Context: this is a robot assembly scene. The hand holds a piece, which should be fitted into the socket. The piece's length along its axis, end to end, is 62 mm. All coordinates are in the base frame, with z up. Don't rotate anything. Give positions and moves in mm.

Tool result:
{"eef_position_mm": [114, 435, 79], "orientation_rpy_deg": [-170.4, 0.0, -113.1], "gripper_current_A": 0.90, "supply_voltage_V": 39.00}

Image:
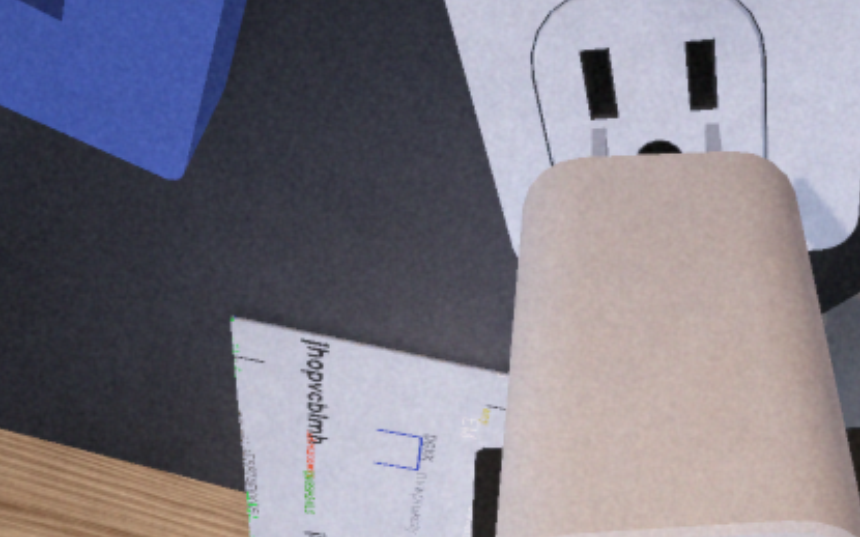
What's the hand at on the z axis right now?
79 mm
